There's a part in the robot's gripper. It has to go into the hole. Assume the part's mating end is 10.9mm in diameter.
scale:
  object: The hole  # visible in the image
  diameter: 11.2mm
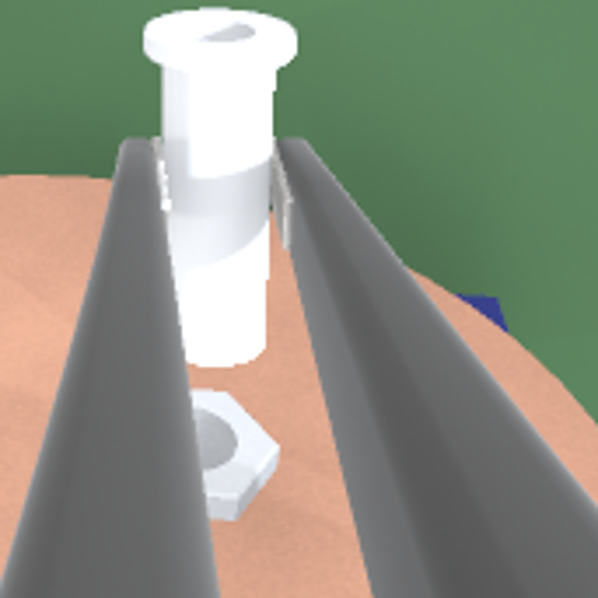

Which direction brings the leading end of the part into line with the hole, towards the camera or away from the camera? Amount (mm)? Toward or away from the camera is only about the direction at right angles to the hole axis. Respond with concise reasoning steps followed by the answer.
Tip at (211, 341), hole at (186, 437)
Gap along the axis ≈ 17.6 mm
Pushed straight in, it lands at (191, 473)
Its miss has a component of 34.4 px towards the camera
Scale that way ≈ 5.93 px/mm
Offset = 34.4 / 5.93 = 5.8 mm
So: 5.8 mm away
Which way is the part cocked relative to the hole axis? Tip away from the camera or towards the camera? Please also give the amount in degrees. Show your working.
If it were straight, the part would be seen about 54° from end-on
It's seen about 64° from end-on
Its rear end leans 64 - 54 = 10° away from the camera, so its tip points towards the camera
So: 10° towards
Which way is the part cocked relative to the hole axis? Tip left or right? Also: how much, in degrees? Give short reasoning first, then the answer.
Tip at (211, 341)
30 mm back along its center line: (218, 65)
If it were straight, that would be at (248, 89)
The difference has a component of 32.9 px left
At about 10.33 px/mm, that's 32.9 / 10.33 = 3.2 mm
Its rear end leans asin(3.2 / 30) = 6° that way, so its tip points right
So: 6° right
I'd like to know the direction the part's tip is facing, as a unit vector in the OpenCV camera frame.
[0.00, 0.95, 0.32]
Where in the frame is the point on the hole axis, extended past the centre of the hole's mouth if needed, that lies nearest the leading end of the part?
(205, 307)
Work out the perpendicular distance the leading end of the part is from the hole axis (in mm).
5.9
